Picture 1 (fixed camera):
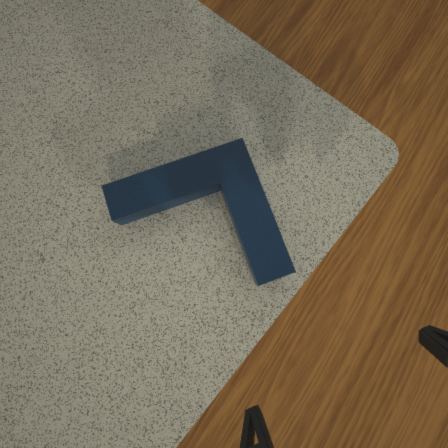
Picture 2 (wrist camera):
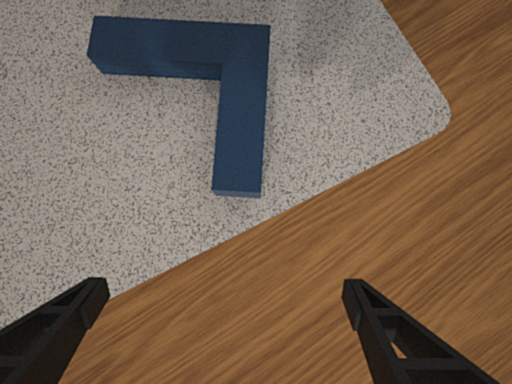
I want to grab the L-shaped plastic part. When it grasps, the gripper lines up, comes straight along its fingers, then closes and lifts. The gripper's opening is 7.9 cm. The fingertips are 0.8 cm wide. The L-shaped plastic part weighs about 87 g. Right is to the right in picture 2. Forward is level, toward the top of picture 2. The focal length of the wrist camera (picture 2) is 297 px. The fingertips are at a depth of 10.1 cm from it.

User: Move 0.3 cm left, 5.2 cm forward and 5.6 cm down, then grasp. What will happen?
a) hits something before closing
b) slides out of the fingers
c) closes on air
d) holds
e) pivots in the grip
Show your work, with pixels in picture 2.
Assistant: Open fingertips: (161, 175) and (303, 176)
Their height above the table: 1.6 cm
Way in: clear.
The fingers overlap it by 0.7 cm from their tips.
Width at the pads: 2.7 cm
Once gripped, the pads press on it about 5° from head-on.
Weight: about 87 g
Center of mass: (206, 83)
The pads can hold that.
Answer: d

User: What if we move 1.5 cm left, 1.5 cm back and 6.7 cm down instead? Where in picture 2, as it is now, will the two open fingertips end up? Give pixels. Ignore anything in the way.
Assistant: (138, 299) and (281, 300)

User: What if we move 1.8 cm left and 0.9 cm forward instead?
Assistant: (59, 259) and (289, 261)

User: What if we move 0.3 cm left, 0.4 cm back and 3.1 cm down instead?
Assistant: (134, 287) and (315, 288)
